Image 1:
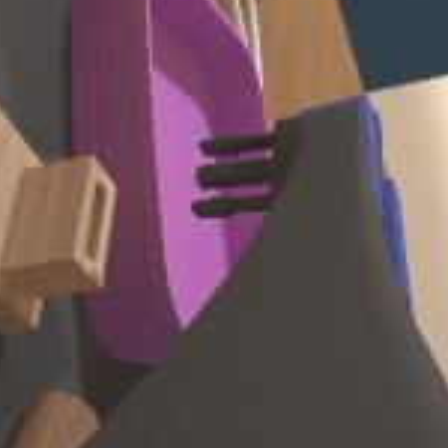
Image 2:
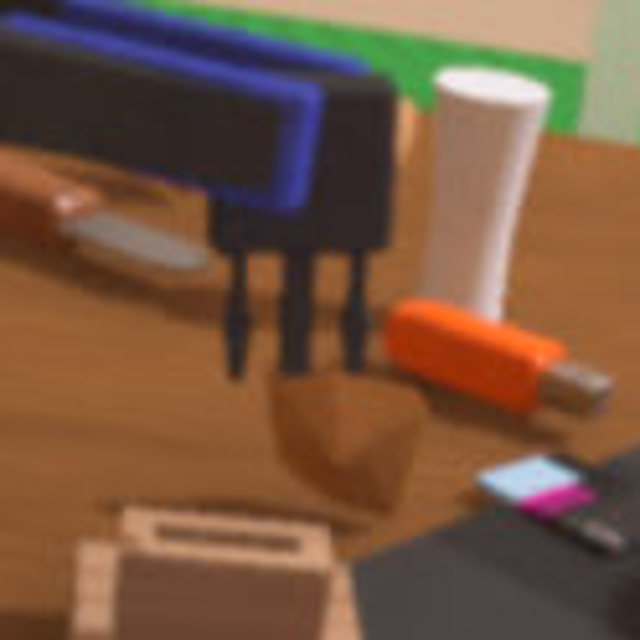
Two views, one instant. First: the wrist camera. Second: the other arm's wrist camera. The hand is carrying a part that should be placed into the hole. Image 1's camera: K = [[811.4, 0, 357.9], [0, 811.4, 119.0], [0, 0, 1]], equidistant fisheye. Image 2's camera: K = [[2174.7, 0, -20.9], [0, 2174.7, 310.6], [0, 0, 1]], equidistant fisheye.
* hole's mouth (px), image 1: (96, 220)
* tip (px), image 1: (198, 178)
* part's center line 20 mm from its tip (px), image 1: (287, 168)
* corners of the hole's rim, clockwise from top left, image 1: (97, 178), (107, 191), (95, 264), (84, 252)
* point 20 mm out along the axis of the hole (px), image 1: (178, 204)
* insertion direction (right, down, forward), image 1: [-0.97, 0.20, 0.13]
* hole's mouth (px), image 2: (227, 539)
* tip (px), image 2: (294, 373)
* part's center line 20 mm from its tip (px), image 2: (300, 227)
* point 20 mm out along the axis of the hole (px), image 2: (245, 402)
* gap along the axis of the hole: 25 mm
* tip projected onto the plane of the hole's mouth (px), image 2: (270, 541)
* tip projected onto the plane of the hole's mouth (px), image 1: (98, 198)
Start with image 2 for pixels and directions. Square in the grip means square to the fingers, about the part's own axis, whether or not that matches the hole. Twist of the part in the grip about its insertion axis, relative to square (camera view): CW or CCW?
CCW
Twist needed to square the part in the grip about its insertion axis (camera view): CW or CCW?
CW
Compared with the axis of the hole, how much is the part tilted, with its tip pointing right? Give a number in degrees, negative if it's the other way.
+5
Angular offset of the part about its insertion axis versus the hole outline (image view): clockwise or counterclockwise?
counterclockwise
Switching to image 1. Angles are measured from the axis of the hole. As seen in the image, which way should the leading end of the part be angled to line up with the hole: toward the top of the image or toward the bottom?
bottom
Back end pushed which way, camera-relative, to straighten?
Away from the camera.
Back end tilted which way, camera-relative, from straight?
Toward the camera.
